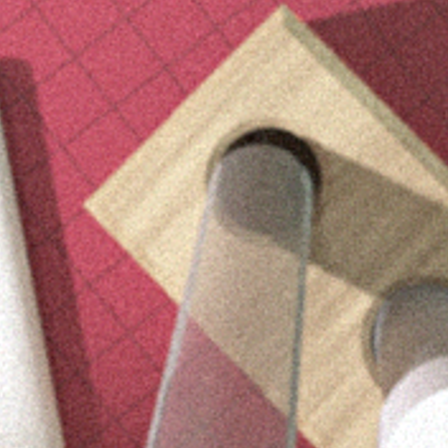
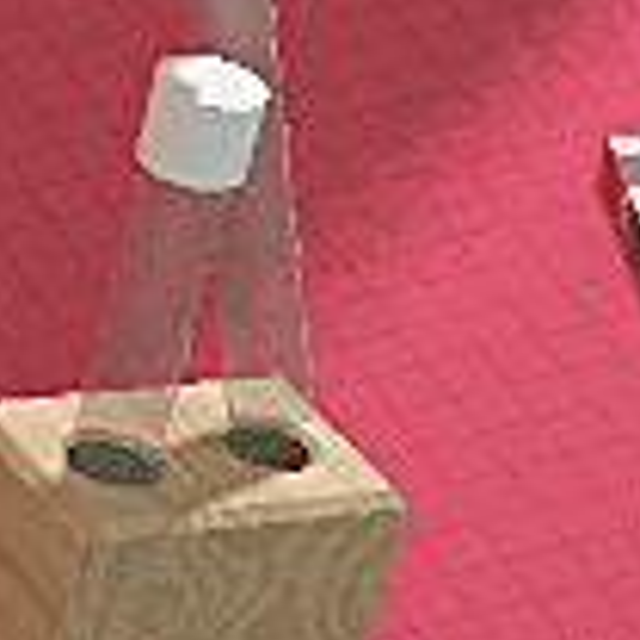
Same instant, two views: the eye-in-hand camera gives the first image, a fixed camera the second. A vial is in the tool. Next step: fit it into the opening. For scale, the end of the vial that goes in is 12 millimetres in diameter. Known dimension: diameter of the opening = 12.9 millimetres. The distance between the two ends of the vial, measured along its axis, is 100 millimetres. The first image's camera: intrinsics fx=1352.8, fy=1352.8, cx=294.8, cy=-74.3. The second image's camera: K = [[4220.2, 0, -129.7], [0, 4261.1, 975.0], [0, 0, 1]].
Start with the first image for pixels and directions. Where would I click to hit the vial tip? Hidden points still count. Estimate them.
(261, 189)

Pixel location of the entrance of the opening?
(268, 181)

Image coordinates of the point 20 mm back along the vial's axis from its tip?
(247, 276)

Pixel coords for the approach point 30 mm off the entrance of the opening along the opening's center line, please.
(254, 205)

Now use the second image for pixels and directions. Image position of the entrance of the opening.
(269, 442)

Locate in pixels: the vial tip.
(271, 417)

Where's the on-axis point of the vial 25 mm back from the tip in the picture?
(252, 245)

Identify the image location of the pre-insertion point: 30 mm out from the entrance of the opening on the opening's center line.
(325, 248)

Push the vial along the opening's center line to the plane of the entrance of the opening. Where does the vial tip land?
(265, 438)

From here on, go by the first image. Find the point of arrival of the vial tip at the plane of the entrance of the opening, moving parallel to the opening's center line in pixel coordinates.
(262, 187)

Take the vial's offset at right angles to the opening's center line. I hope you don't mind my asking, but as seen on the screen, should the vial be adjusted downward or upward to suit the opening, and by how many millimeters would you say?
Upward, 1 mm

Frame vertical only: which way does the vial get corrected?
Toward the top

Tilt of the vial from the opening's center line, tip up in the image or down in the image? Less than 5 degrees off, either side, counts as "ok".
Up
